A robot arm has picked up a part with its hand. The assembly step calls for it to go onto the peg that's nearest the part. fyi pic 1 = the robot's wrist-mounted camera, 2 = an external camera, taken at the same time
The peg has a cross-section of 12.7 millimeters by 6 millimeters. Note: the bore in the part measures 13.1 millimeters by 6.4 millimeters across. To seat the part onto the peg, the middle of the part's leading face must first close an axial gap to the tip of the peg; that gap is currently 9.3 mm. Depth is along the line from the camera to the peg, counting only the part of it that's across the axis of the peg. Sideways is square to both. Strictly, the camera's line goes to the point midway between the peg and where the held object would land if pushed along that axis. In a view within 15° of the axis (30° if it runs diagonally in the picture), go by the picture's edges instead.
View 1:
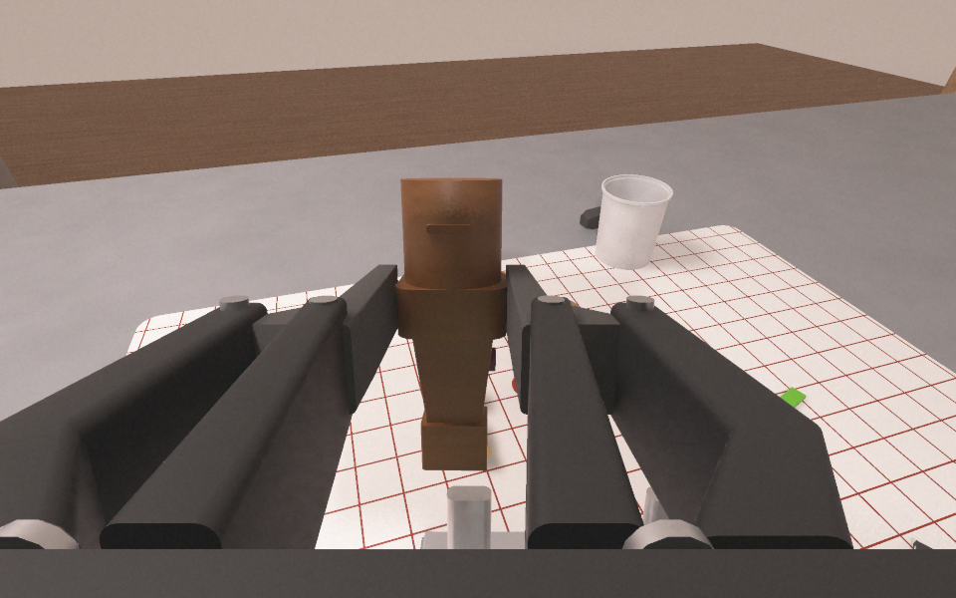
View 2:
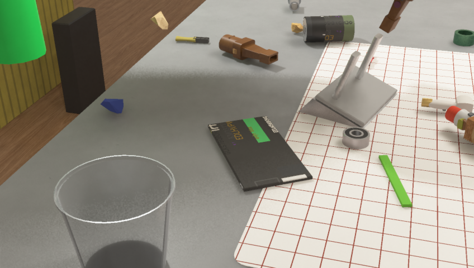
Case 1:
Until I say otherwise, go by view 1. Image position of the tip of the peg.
[469, 493]
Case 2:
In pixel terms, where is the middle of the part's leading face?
[455, 459]
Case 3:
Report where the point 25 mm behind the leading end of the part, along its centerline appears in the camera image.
[454, 378]
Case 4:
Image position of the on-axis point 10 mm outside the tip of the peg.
[469, 463]
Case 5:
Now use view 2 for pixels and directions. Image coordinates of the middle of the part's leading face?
[386, 28]
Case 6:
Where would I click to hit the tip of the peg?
[379, 35]
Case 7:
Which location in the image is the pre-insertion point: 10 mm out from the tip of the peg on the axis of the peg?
[383, 27]
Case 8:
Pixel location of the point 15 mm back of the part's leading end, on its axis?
[393, 15]
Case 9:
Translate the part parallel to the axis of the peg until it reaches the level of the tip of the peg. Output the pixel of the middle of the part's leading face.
[382, 36]
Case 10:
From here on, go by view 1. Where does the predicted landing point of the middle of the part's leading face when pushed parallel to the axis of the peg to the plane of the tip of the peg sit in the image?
[456, 486]
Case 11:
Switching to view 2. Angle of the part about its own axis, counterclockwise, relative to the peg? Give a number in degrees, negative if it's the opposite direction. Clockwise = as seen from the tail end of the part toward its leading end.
-1
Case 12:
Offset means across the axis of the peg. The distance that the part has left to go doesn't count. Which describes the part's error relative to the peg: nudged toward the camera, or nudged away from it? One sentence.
It's nudged away from the camera.
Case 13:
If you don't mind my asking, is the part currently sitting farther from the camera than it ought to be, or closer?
farther
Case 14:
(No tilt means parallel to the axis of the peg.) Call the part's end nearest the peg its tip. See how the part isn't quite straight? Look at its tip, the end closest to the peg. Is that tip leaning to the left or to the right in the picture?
Left
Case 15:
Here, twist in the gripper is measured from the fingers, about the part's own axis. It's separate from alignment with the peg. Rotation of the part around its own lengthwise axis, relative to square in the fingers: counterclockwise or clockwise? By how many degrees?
1° clockwise
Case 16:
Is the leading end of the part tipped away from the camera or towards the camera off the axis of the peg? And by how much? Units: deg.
0°
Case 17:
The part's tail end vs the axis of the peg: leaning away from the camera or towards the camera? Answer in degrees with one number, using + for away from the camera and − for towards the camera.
0
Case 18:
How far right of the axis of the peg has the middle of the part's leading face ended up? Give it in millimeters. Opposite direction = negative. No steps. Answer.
+3.6
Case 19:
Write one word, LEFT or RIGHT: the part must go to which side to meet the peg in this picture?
LEFT
